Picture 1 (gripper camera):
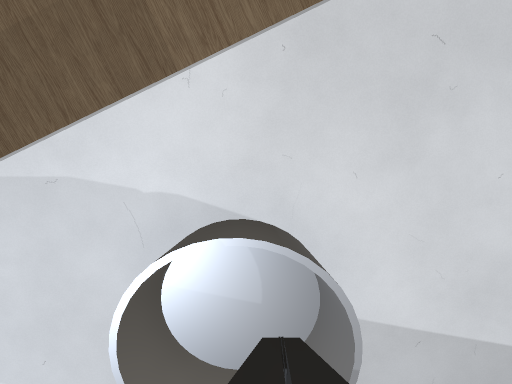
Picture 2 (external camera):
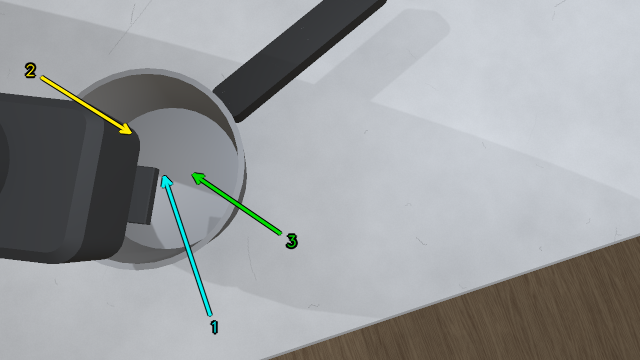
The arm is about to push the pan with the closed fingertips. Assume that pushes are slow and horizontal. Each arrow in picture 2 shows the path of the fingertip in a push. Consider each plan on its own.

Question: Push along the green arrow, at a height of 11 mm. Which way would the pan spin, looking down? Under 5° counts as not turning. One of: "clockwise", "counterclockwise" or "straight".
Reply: straight

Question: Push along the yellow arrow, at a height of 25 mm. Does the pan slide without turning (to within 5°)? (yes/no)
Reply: yes
